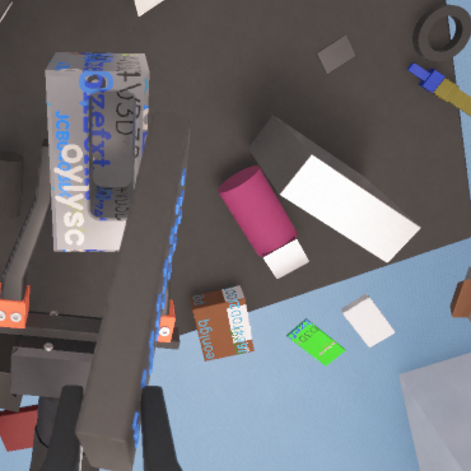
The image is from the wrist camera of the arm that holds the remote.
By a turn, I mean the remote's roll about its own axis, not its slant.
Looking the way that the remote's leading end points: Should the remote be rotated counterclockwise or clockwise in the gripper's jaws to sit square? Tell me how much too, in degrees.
Clockwise, 3°
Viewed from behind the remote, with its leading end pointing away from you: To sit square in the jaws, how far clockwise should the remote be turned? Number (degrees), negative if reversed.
3
